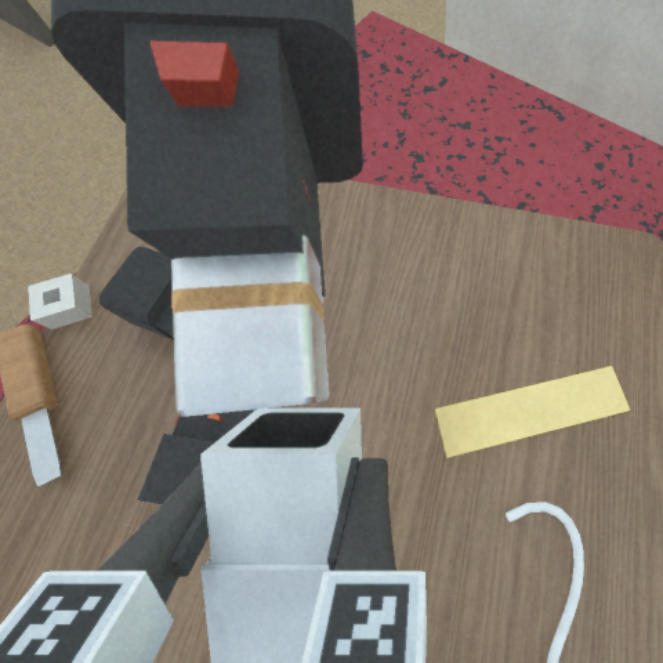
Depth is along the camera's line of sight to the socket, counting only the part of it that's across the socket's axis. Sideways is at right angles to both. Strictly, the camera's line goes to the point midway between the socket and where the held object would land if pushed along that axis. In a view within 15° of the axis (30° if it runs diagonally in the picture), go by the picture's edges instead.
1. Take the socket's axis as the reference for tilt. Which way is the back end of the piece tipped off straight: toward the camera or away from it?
The back end is tipped away from the camera.

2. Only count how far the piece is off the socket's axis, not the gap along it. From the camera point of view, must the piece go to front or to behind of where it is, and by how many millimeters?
To behind, 24.9 mm

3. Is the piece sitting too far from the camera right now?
No

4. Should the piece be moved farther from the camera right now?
Yes

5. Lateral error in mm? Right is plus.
-4.8 mm

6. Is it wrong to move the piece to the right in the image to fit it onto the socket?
No

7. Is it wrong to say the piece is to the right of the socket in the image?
Yes
